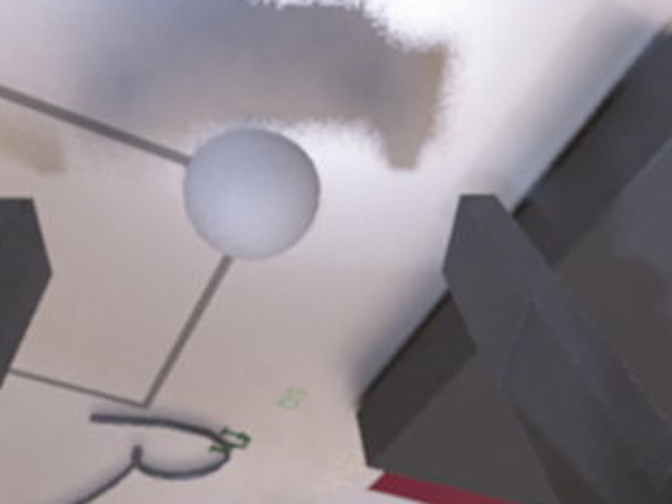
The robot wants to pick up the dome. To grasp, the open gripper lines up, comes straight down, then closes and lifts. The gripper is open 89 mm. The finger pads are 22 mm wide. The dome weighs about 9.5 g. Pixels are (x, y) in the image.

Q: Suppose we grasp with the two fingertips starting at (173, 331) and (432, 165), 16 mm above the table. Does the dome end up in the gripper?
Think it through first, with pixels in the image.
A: Way in: clear.
The fingers overlap it by 3 mm from their tips.
They meet a corner or a slope.
That's too steep for friction to hold.
Answer: No
